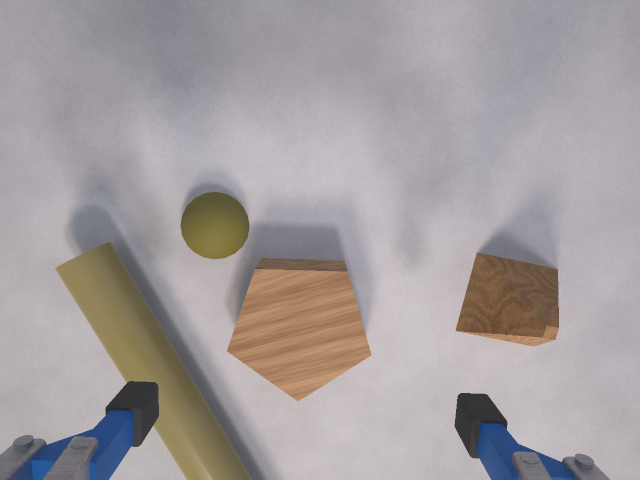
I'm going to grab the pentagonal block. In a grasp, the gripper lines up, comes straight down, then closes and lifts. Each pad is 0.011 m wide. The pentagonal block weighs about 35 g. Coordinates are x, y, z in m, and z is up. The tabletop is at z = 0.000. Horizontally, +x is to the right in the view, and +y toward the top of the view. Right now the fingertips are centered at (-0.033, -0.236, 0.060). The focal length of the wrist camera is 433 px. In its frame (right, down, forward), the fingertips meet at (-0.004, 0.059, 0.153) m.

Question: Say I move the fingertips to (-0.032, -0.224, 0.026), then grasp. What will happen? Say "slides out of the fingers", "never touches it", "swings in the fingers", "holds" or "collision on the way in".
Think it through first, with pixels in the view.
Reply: Open fingertips: (187, 331) and (433, 340)
Their height above the table: 0.026 m
Way in: clear.
Between the pads: nothing. They close 0.004 m short of it.
Answer: never touches it
